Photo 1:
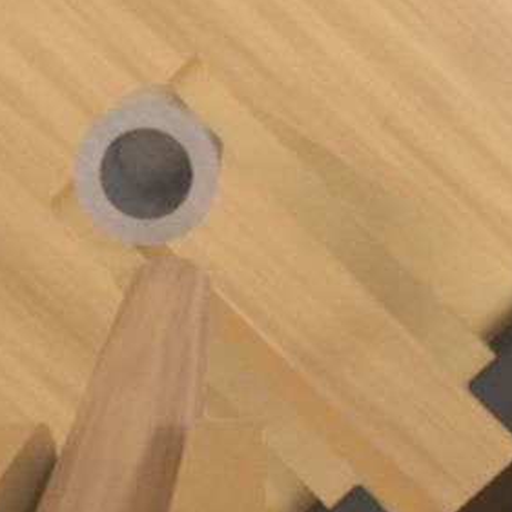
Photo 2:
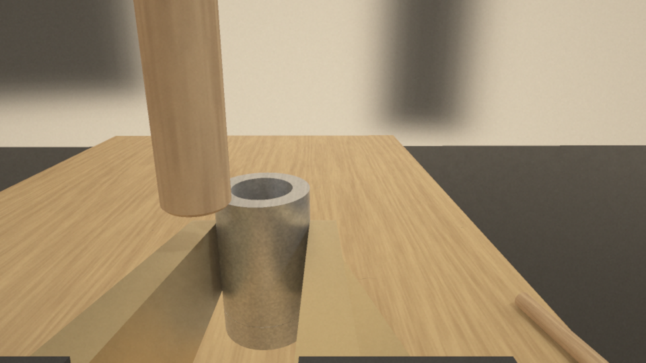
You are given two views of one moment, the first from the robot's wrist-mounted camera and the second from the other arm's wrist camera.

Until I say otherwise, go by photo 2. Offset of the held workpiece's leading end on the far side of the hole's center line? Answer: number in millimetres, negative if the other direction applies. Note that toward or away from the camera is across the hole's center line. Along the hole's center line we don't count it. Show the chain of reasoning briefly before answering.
Leading end at (196, 204), hole at (261, 188)
Gap along the axis ≈ 2.1 mm
Pushed straight in, it lands at (198, 217)
Its miss has a component of 23.2 px towards the camera
Scale that way ≈ 2.28 px/mm
Offset = 23.2 / 2.28 = 10.2 mm
Answer: -10.2
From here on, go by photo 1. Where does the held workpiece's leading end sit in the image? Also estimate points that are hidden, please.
(171, 296)
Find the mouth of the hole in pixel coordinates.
(146, 174)
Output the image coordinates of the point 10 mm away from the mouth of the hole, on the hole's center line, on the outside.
(138, 187)
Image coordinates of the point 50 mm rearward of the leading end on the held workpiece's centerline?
(133, 449)
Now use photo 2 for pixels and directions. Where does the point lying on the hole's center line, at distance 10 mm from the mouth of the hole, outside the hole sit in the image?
(259, 134)
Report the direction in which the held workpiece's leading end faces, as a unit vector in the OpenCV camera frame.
[-0.01, 0.94, 0.34]
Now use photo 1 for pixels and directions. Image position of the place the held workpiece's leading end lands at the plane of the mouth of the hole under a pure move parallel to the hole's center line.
(172, 292)
